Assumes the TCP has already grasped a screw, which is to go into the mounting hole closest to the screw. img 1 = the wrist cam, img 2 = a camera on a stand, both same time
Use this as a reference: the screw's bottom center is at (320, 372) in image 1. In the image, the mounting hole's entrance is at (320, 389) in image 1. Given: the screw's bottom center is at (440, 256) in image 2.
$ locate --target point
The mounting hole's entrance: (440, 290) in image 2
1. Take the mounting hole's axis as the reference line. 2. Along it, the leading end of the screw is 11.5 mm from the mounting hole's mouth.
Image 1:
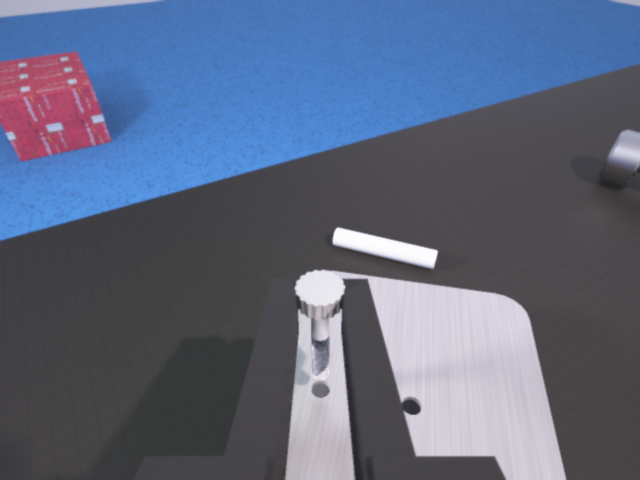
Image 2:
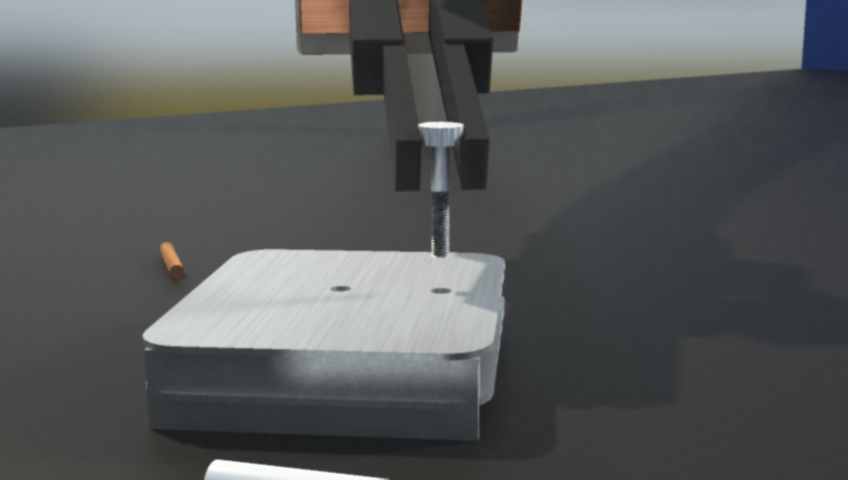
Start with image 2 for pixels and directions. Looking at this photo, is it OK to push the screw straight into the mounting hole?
Yes. It's lined up and straight, so guide it straight in.
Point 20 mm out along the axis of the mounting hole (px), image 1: (320, 357)
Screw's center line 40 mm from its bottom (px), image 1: (319, 294)
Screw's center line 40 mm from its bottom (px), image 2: (440, 133)
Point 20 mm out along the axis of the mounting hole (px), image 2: (440, 231)
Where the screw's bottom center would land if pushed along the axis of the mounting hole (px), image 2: (440, 290)
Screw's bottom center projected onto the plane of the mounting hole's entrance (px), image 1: (320, 390)
